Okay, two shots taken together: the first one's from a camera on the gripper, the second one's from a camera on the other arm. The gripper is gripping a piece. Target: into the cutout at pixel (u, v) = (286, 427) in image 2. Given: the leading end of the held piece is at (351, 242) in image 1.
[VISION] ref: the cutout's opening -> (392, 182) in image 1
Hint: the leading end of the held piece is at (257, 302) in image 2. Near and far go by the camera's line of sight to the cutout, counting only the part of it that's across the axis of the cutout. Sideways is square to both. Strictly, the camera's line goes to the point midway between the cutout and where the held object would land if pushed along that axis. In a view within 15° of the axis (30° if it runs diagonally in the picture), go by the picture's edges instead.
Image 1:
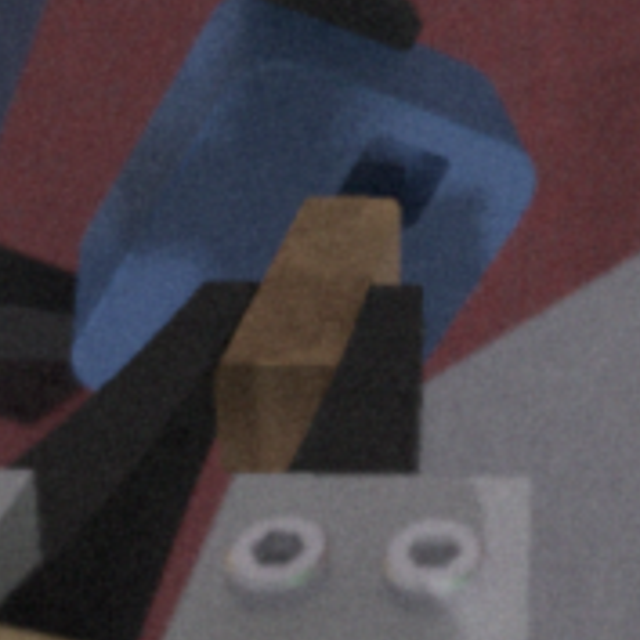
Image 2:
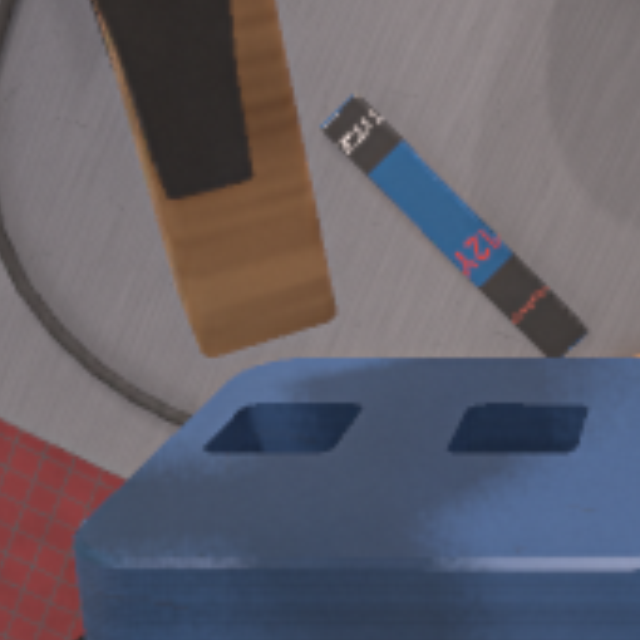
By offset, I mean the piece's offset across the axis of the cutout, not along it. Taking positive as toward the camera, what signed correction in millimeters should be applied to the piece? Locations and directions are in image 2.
-7.3 mm

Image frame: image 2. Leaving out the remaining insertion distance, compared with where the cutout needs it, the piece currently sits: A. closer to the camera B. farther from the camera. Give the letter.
A
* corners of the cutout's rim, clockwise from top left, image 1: (375, 130), (454, 160), (409, 232), (328, 205)
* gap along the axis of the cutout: 14.1 mm

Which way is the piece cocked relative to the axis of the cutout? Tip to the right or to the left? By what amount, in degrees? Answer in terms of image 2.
6 degrees right

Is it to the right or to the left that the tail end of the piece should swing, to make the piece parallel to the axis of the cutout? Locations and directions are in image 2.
right
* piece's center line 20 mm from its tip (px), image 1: (311, 341)

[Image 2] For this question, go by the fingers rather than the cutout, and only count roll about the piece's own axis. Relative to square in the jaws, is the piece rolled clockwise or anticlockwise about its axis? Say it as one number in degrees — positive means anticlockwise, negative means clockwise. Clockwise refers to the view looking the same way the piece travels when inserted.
0

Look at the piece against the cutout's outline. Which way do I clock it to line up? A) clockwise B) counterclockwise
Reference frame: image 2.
A

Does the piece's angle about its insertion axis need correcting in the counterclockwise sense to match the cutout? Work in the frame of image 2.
No.
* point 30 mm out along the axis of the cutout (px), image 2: (256, 93)
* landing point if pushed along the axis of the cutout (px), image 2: (272, 462)
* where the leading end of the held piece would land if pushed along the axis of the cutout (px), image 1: (334, 172)

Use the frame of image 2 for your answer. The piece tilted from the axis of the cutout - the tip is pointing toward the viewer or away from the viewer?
away

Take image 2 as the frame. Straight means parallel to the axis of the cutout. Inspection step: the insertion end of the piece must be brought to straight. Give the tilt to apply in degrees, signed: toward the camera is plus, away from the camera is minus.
20°
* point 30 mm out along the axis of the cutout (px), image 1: (443, 346)

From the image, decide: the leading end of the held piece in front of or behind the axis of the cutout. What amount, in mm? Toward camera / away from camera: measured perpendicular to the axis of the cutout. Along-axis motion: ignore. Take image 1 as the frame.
4.0 mm in front

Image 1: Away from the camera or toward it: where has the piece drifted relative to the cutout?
Toward it
